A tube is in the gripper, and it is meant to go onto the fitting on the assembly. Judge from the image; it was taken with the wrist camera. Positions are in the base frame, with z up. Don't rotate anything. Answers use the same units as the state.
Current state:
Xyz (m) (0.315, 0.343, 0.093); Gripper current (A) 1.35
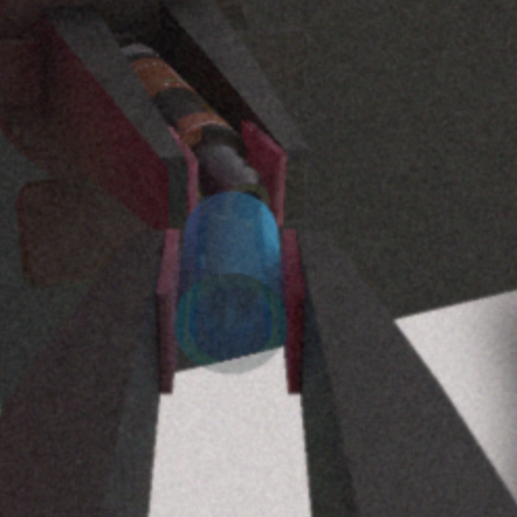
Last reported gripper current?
1.35 A
